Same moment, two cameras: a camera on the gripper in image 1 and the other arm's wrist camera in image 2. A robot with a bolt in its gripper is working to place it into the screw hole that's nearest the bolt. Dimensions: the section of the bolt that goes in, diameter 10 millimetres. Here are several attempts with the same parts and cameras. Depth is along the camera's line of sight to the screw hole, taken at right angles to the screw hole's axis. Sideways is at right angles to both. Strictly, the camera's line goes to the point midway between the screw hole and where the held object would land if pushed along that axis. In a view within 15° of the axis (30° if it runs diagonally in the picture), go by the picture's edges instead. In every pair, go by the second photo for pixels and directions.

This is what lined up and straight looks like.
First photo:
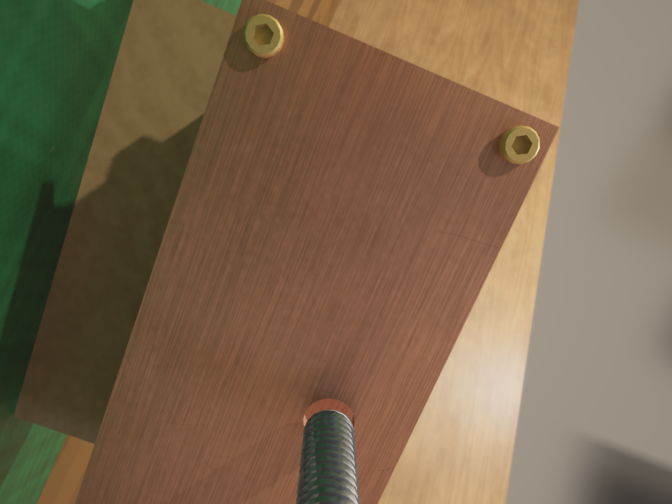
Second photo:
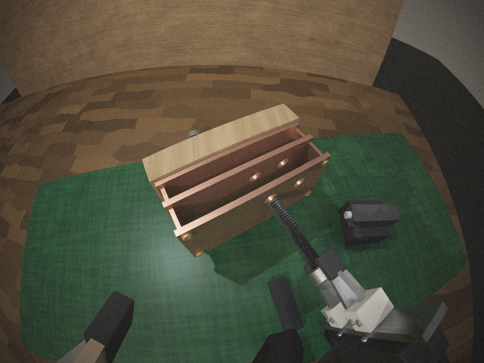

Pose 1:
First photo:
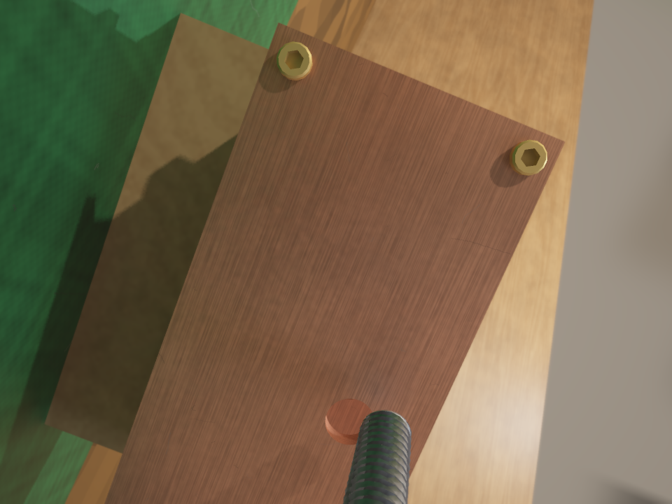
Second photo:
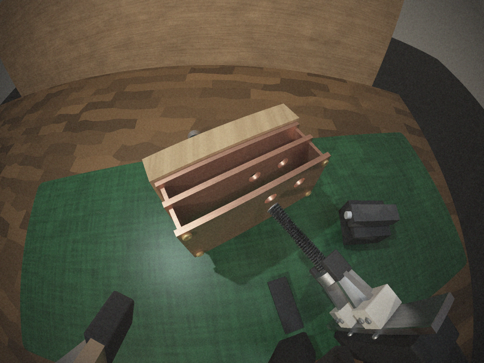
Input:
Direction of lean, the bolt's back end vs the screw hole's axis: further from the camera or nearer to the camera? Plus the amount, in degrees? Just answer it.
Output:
9.1 degrees further
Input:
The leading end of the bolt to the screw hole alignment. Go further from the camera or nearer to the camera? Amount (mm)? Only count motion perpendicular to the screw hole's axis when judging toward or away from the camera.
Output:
7 mm further
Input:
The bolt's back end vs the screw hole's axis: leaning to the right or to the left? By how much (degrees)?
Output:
5.4 degrees right
